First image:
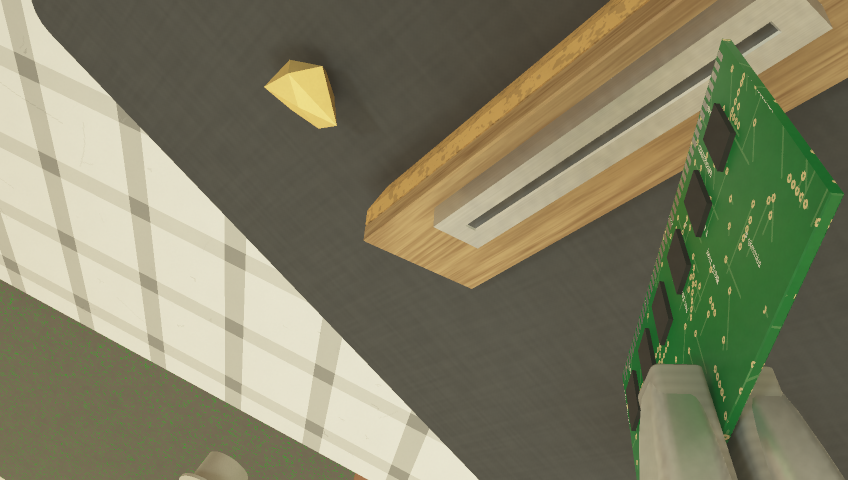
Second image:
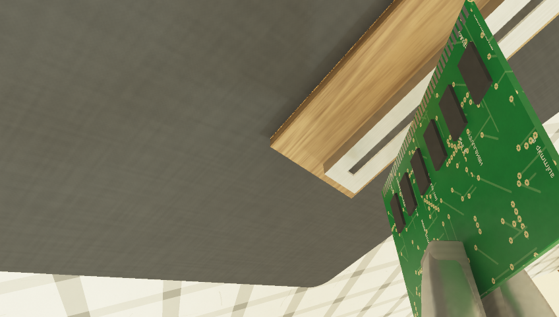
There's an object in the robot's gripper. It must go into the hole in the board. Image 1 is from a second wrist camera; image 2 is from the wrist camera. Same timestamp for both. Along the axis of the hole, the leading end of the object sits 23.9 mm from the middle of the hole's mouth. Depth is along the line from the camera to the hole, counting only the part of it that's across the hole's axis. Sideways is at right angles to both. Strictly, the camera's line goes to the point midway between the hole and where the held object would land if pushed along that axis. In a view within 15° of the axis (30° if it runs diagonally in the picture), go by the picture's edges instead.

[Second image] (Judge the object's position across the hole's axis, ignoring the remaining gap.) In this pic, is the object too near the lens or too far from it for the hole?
Too near

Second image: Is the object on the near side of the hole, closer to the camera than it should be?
Yes

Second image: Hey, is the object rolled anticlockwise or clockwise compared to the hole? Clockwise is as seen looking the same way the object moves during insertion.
Anticlockwise

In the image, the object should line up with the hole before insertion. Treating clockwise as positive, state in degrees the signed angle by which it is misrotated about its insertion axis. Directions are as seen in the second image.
-37°

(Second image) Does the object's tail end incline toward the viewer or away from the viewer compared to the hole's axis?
Away

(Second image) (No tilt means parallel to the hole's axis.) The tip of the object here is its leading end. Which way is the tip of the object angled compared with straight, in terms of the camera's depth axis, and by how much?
Toward the camera, 20°
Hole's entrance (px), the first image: [593, 147]
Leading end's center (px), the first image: [666, 235]
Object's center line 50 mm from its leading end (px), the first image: [713, 404]
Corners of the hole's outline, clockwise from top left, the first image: [469, 224], [766, 26], [774, 34], [477, 228]
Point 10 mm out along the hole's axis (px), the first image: [597, 178]
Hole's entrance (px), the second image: [436, 94]
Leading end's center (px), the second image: [414, 120]
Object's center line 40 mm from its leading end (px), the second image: [454, 236]
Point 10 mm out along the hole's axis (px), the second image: [445, 107]
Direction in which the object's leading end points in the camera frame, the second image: [-0.09, -0.82, 0.56]
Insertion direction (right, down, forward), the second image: [-0.01, -0.57, 0.82]
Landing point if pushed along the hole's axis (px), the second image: [397, 87]
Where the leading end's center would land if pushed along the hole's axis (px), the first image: [652, 156]

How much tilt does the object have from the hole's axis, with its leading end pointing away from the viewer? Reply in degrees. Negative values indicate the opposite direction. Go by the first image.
21

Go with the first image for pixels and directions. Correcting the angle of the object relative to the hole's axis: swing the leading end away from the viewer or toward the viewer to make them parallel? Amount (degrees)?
Toward, 21°
